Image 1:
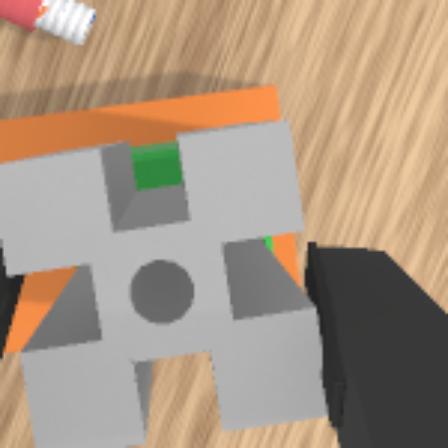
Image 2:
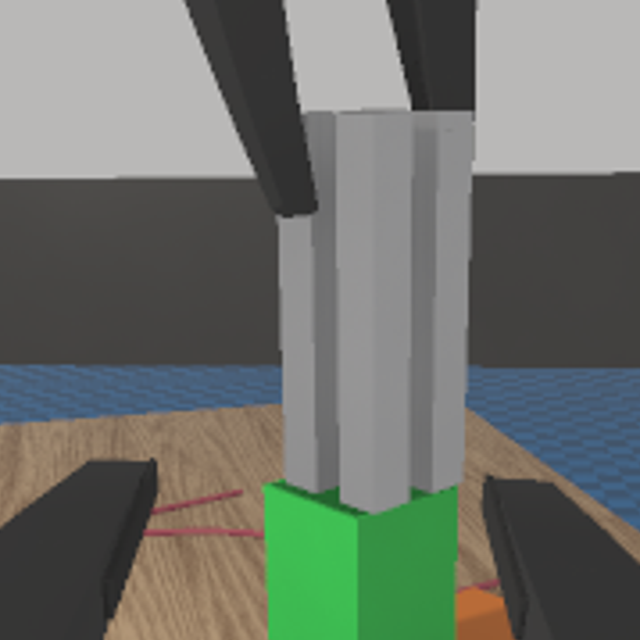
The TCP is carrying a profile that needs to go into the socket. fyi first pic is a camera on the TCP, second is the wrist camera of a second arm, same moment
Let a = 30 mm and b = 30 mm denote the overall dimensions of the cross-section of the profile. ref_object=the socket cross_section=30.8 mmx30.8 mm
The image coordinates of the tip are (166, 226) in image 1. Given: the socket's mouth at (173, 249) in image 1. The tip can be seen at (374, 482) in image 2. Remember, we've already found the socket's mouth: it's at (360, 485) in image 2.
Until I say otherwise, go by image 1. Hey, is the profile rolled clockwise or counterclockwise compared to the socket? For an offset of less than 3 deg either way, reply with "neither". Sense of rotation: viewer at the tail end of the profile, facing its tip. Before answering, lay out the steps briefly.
Across its tip, its midline runs from (77, 240) to (255, 212)
Matched to the socket, that would run from (76, 238) to (255, 215)
So it's rolled about 1° counterclockwise
Answer: neither

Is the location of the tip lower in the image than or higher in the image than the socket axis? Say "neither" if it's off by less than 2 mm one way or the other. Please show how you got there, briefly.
Tip at (166, 226), socket at (173, 249)
Gap along the axis ≈ 1.5 mm
Pushed straight in, it lands at (166, 225)
Its miss has a component of 23.5 px up in the image
Scale that way ≈ 5.94 px/mm
Offset = 23.5 / 5.94 = 4.0 mm
Answer: Higher

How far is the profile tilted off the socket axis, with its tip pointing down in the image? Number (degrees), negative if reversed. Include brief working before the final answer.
Tip at (166, 226)
50 mm back along its center line: (164, 257)
If it were straight, that would be at (161, 262)
The difference has a component of 5.5 px up in the image
At about 7.84 px/mm, that's 5.5 / 7.84 = 0.7 mm
Its tail end leans asin(0.7 / 50) = 1° that way, so its tip points down in the image
Answer: 1

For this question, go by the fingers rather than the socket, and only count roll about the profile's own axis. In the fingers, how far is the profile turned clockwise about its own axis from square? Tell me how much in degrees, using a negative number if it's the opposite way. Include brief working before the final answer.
Across its tip, its midline runs from (77, 240) to (255, 212)
Square in the fingers, that would run from (76, 222) to (256, 230)
So it's rolled about 11° counterclockwise
Answer: -11
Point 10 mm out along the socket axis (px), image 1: (173, 256)
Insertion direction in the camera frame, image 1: [0.00, -0.10, 0.99]
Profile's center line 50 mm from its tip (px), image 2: (373, 271)
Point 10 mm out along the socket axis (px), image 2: (360, 445)
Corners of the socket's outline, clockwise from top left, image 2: (270, 484), (363, 457), (451, 485), (357, 516)
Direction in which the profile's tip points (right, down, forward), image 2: [0.01, 0.95, 0.32]
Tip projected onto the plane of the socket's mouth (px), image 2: (374, 488)
